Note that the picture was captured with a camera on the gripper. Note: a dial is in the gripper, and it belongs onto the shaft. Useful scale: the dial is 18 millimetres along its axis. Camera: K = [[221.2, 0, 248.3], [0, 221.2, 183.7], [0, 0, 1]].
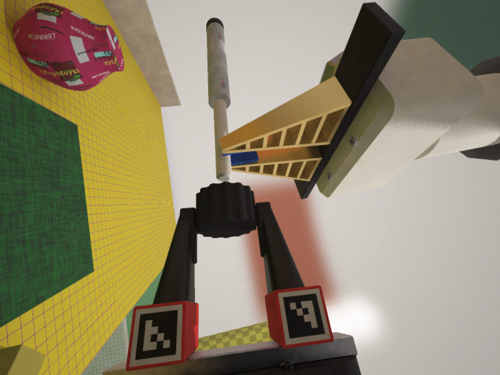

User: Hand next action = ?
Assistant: It's lined up and straight, so guide it straight on.
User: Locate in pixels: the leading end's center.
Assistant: (225, 195)
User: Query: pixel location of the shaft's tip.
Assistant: (224, 179)
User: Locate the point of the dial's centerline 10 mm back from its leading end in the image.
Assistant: (226, 214)
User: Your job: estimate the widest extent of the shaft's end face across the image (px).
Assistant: 11 px
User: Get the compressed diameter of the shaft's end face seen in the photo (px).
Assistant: 5 px
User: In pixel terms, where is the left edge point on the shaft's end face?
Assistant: (218, 179)
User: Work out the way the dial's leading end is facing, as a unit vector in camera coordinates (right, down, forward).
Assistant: [-0.11, -0.87, 0.48]
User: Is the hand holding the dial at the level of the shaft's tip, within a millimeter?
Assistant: No
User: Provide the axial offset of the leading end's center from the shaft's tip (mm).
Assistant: 10.1 mm
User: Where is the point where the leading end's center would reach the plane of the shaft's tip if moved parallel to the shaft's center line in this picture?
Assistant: (224, 179)
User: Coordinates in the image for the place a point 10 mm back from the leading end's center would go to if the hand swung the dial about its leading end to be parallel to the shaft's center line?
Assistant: (226, 214)
